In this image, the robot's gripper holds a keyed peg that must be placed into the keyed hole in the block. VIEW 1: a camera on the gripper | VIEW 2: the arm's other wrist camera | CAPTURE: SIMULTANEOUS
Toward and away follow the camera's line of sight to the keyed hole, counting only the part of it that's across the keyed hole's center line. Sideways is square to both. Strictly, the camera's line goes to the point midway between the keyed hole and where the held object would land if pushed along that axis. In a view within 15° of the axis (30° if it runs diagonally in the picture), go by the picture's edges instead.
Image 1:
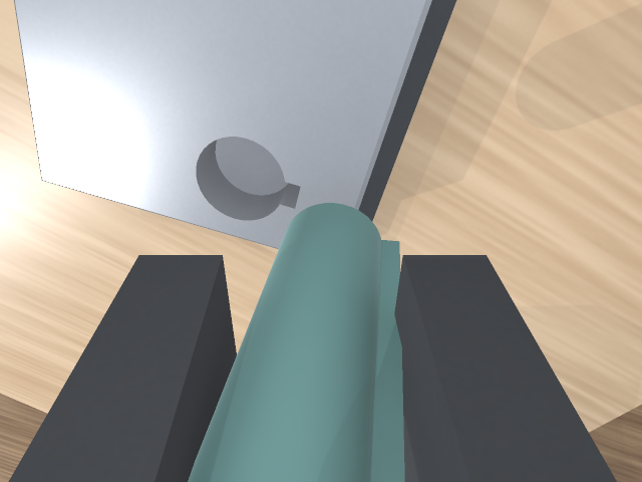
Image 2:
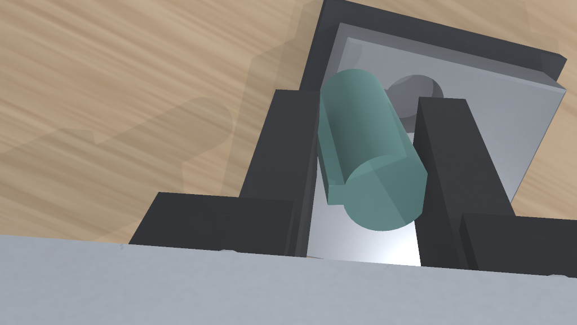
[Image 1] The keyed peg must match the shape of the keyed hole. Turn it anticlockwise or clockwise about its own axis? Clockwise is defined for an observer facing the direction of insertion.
clockwise
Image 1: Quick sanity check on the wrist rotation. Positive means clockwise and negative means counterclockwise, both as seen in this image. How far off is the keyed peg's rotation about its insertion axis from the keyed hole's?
-13.5°
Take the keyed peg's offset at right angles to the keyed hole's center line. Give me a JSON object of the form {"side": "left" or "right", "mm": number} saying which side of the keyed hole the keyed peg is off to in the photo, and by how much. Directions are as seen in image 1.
{"side": "right", "mm": 20.4}
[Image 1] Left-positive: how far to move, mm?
20.4 mm
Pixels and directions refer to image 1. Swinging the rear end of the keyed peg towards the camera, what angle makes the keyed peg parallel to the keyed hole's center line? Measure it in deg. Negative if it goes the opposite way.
-1.0
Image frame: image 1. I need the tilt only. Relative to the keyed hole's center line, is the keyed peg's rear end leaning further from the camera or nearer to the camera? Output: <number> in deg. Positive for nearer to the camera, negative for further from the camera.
1.0
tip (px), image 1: (332, 246)
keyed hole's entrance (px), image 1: (240, 181)
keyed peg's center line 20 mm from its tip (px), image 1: (315, 325)
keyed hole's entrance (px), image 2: (412, 104)
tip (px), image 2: (351, 100)
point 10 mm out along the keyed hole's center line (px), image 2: (421, 118)
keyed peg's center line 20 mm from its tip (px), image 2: (364, 133)
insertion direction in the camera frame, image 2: [-0.05, -0.46, 0.88]
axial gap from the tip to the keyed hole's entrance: 11.0 mm
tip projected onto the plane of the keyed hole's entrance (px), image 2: (345, 85)
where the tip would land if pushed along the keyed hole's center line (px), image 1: (339, 215)
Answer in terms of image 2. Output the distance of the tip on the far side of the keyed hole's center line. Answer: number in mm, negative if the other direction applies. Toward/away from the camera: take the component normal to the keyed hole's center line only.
-15.0
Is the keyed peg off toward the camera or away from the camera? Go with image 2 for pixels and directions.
toward the camera
